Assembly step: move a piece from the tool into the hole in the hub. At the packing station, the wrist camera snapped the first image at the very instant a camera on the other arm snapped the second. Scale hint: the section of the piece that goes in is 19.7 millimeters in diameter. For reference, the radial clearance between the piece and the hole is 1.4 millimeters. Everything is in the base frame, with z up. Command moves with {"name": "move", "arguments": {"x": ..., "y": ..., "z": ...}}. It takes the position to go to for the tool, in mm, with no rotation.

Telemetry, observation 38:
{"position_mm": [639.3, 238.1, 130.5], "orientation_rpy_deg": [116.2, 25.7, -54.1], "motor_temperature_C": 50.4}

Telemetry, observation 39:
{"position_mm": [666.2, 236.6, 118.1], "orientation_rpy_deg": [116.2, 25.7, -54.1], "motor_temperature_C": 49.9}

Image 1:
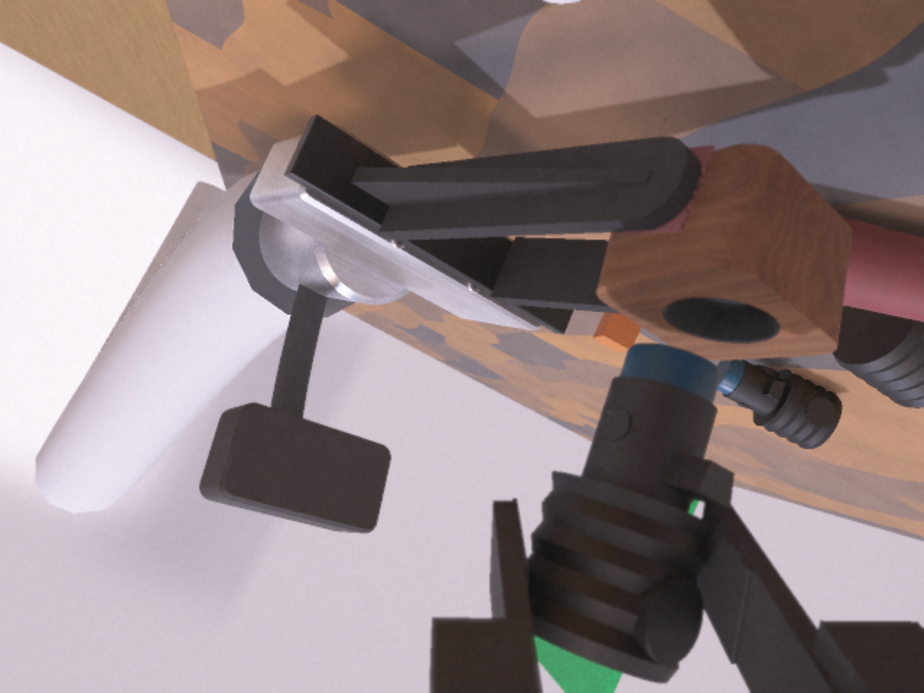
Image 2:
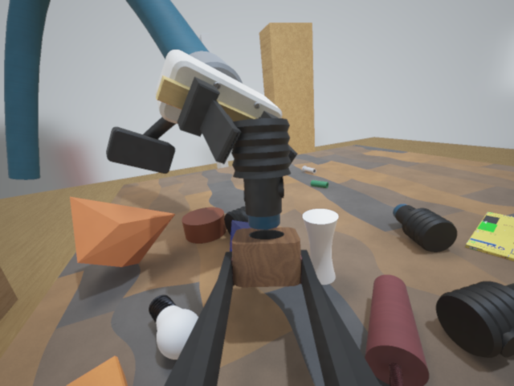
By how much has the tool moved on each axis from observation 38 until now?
[26.9, -1.5, -12.4]
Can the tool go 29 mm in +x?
{"name": "move", "arguments": {"x": 695.2, "y": 236.6, "z": 118.1}}
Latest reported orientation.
[116.2, 25.7, -54.1]
